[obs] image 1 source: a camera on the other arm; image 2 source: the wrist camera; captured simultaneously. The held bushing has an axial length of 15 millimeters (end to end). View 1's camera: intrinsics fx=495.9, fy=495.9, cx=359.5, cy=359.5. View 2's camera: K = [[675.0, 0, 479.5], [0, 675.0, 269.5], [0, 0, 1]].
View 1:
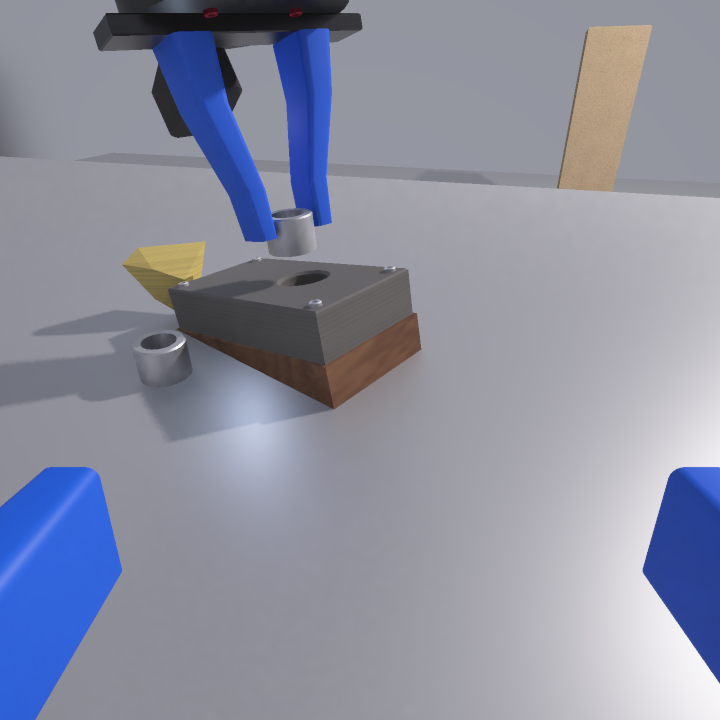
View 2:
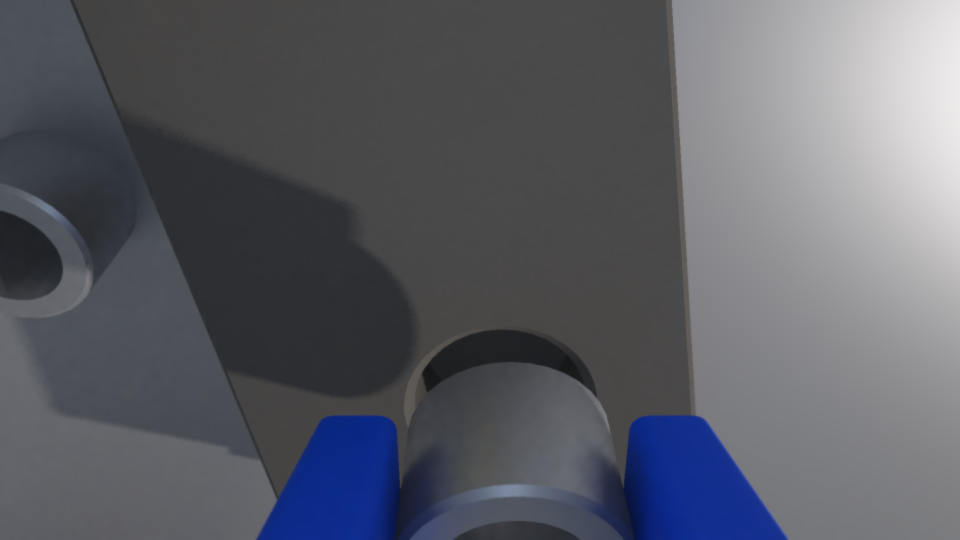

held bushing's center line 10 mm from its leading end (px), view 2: [512, 522]
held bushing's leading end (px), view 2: [508, 440]
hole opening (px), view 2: [500, 409]
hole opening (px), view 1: [303, 277]
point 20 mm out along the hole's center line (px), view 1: [294, 231]
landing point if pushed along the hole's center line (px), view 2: [503, 374]
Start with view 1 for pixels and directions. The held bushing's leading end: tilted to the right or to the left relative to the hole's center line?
left
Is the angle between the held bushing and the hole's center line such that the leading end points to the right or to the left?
left
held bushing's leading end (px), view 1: [292, 249]
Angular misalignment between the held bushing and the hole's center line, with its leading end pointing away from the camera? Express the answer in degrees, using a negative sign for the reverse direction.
5.4
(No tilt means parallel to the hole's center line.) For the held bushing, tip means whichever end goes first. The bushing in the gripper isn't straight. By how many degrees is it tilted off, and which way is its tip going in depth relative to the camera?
5.4°, tip away from the camera
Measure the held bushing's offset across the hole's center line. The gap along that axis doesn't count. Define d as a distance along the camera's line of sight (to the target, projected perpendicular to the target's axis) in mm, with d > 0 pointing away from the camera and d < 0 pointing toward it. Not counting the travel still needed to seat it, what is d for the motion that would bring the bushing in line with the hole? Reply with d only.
-5
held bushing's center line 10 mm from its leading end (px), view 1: [289, 226]
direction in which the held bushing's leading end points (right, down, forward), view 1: [0.08, 0.87, 0.49]
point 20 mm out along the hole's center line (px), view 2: [508, 538]
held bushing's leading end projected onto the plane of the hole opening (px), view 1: [298, 276]
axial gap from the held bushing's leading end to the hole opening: 12 mm
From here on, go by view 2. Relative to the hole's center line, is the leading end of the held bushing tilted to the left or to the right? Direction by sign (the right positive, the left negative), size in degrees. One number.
0.9
